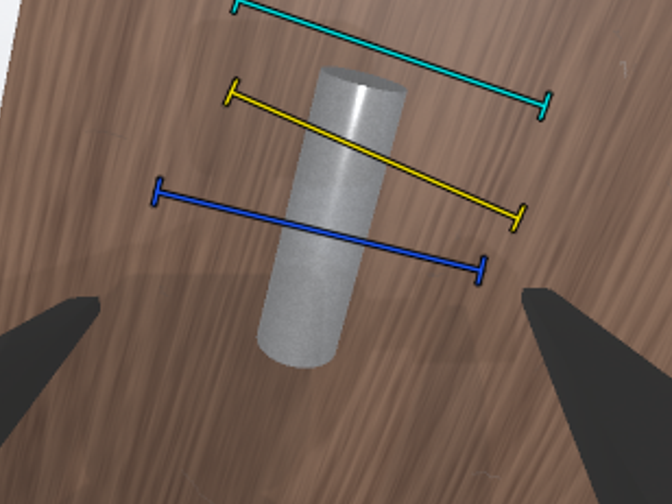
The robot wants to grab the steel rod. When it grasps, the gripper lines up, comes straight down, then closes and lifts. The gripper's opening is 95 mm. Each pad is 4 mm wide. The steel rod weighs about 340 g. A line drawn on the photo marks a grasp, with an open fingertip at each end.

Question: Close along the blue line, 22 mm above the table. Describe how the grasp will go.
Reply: It slips out of the fingers as they lift.
